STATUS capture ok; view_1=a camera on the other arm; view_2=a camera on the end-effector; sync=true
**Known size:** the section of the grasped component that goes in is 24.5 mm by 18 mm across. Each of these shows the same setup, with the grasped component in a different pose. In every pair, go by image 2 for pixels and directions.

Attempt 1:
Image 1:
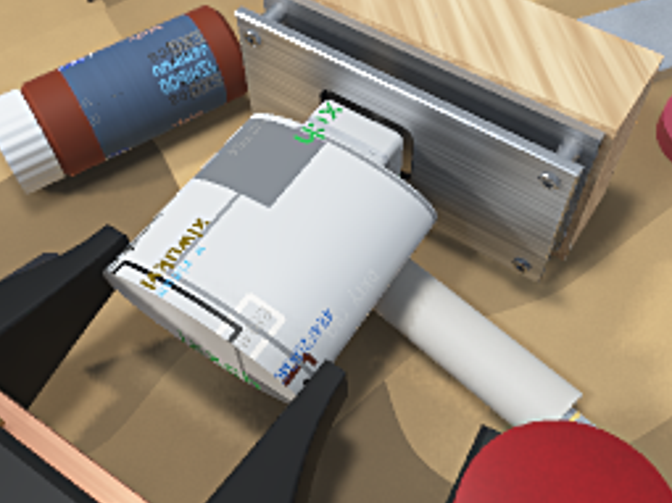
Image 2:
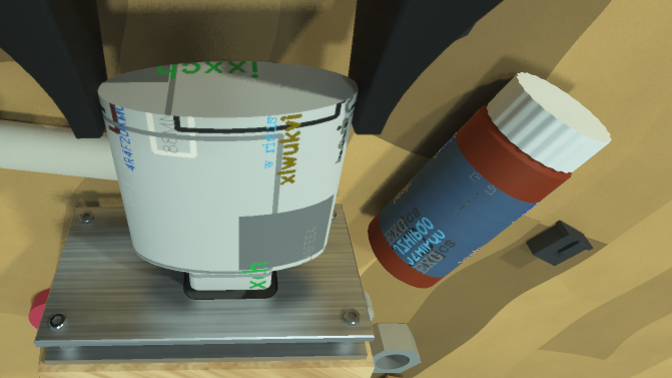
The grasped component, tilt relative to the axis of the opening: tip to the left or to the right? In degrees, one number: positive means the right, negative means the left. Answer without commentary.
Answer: 0
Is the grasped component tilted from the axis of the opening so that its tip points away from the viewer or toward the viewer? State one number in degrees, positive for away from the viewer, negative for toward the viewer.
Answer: 0
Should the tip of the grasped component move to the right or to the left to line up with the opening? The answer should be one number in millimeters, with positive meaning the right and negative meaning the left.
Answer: 0.0
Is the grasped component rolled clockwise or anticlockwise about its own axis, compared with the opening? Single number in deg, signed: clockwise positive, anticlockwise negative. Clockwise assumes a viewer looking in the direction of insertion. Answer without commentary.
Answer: 0
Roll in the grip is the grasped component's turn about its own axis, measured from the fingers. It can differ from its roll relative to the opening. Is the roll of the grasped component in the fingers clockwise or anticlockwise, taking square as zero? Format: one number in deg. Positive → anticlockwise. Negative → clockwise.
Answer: 0
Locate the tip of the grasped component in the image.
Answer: [230, 265]
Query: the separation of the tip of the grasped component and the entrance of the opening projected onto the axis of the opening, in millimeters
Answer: 0.6

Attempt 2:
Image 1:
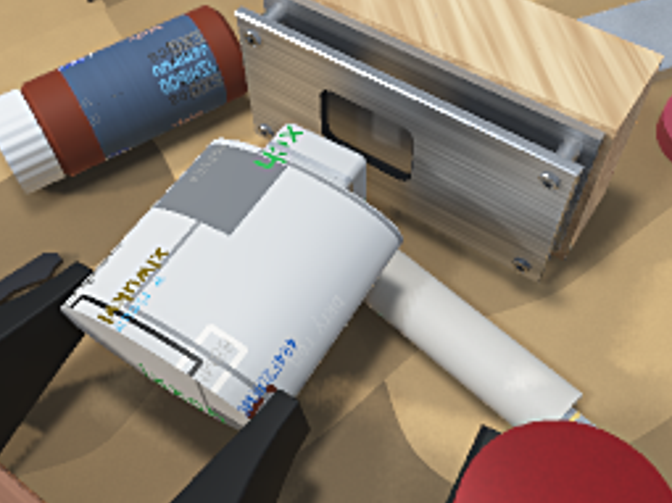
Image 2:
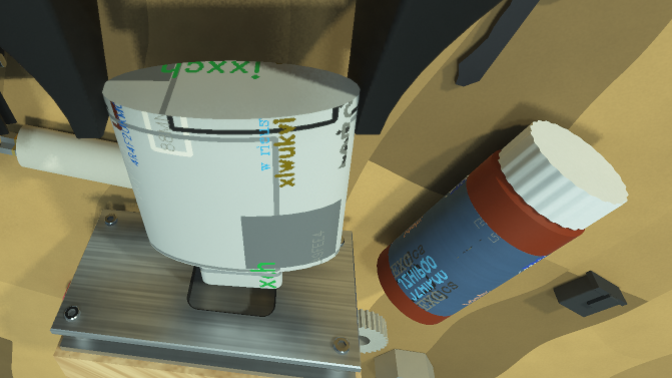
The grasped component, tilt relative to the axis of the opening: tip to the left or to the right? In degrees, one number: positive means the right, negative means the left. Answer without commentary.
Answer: 2
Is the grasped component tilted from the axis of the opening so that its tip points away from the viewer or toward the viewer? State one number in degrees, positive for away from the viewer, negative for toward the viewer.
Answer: 0
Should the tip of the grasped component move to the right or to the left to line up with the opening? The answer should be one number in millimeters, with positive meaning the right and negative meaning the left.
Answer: -3.8
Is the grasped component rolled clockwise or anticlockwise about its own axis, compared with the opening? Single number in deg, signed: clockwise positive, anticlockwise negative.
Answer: -1
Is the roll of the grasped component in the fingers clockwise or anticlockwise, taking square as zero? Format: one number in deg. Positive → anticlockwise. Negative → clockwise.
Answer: -8
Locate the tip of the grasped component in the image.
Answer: [244, 261]
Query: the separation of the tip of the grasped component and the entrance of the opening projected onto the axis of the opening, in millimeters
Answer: 12.1

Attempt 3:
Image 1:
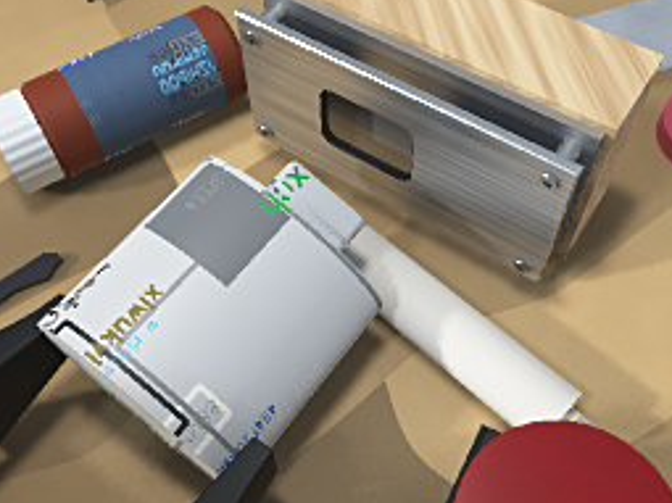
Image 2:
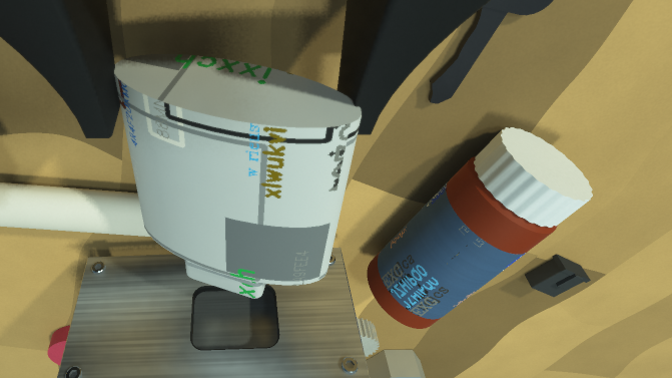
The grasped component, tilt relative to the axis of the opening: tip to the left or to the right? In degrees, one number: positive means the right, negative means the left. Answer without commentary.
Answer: -2
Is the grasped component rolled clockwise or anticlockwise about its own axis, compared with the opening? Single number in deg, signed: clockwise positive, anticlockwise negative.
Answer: 20
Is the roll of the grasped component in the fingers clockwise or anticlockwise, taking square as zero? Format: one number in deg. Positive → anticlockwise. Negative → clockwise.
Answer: -20
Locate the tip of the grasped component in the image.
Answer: [231, 265]
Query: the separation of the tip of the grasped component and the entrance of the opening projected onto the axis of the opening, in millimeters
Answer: 20.6

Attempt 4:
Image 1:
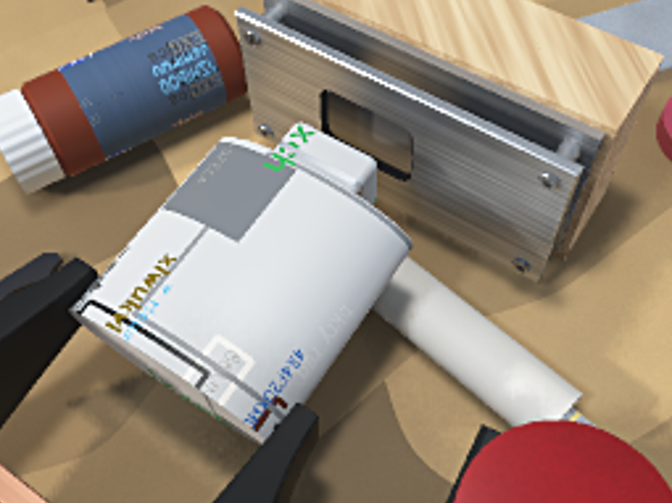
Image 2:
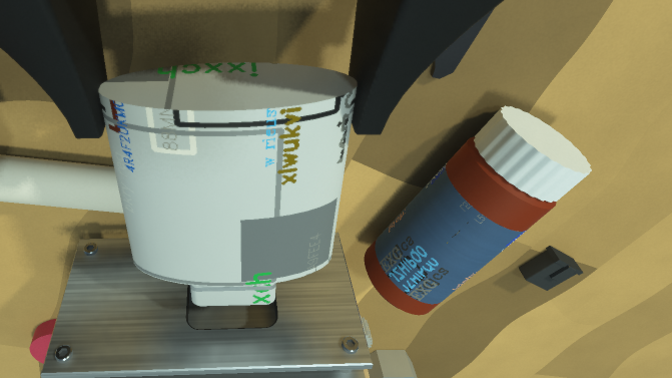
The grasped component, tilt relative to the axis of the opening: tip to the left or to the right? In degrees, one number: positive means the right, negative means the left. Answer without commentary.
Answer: 1
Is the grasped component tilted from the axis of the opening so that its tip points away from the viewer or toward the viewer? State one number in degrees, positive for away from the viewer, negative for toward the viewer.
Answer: -3
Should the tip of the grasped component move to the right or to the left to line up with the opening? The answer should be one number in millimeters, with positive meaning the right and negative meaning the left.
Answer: -0.6
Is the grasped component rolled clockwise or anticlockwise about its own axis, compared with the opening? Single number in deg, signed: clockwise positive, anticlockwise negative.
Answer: 1
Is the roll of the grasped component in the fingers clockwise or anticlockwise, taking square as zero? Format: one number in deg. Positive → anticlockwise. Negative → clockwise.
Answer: 0
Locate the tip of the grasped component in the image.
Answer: [233, 280]
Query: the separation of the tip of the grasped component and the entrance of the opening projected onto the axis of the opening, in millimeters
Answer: 12.0

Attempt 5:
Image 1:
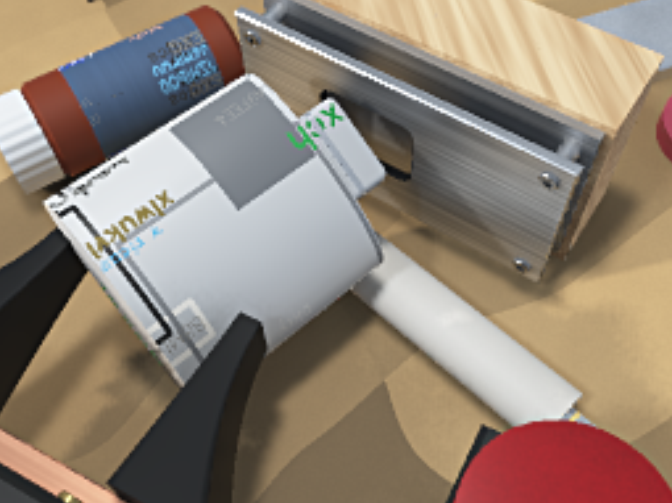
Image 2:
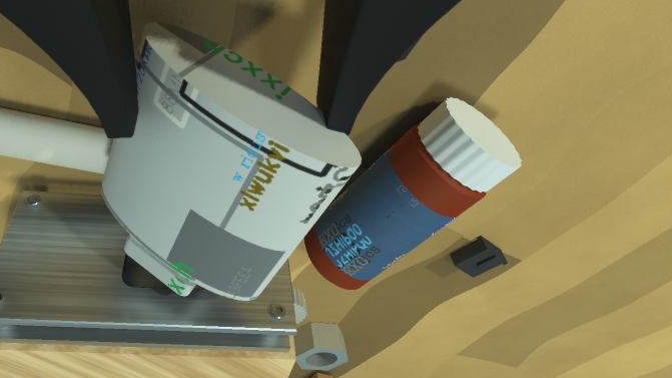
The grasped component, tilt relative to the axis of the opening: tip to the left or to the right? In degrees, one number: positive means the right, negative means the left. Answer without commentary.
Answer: -14
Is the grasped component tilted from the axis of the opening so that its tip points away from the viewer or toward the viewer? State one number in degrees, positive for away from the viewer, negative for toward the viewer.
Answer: 2
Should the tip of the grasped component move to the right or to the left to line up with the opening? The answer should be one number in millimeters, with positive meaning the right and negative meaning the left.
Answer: 0.2
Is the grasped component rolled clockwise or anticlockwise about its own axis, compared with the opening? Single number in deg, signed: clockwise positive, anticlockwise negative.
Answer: 31
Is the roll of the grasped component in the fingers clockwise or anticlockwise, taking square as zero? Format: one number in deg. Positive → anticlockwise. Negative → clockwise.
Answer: -31
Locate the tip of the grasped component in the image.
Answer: [169, 255]
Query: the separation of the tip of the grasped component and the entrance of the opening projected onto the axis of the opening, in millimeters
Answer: 7.8
